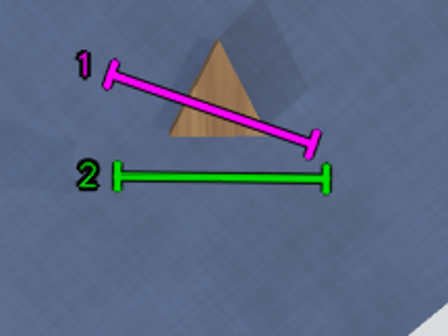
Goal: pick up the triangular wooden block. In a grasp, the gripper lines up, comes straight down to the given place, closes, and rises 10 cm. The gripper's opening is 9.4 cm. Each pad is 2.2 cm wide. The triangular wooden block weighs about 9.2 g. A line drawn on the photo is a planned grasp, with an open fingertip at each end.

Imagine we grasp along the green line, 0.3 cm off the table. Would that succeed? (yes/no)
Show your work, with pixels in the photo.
Open fingertips: [117, 176] and [326, 178]
Way in: clear.
Between the pads: nothing. They close 1.0 cm to the side of it.
Answer: no
